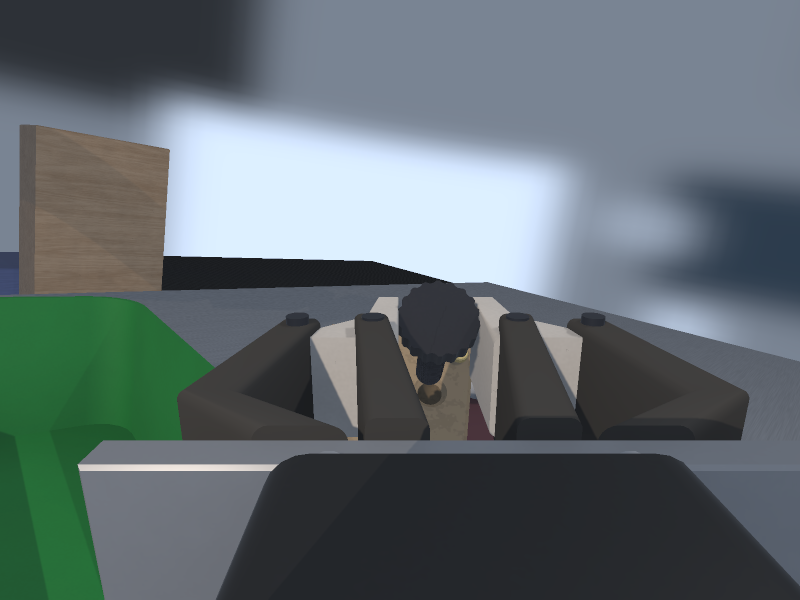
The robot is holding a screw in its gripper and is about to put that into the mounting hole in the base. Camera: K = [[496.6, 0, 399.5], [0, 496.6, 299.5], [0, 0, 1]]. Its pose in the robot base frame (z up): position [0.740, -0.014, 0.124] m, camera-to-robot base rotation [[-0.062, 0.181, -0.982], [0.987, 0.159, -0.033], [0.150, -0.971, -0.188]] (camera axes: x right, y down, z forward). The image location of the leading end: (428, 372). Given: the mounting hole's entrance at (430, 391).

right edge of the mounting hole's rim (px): (442, 394)
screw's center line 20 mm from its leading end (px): (433, 347)
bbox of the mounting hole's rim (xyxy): [417, 380, 442, 402]
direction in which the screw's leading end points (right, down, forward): [-0.01, 0.46, 0.89]
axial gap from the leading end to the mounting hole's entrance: 26.1 mm
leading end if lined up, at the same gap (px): (439, 350)
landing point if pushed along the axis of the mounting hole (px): (420, 412)

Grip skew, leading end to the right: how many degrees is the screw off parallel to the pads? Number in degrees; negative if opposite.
0

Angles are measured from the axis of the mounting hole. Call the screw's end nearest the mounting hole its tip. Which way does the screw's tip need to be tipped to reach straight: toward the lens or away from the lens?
Toward the lens, by 12°.

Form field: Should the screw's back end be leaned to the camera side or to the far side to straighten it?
The back end should be leaned 12° to the far side.

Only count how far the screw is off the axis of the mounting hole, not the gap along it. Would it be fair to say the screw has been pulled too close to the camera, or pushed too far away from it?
pulled

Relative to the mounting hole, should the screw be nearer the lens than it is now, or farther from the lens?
Farther

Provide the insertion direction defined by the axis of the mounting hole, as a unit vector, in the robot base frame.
[-0.64, 0.01, -0.77]

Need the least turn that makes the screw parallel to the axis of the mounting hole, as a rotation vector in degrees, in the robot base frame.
[-1, -12, 1]

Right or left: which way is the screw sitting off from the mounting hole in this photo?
left

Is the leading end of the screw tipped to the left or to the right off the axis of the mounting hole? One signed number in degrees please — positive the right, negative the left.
0

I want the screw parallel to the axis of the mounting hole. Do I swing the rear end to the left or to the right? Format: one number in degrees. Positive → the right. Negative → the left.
0

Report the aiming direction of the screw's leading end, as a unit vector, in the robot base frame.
[-0.79, 0.04, -0.61]
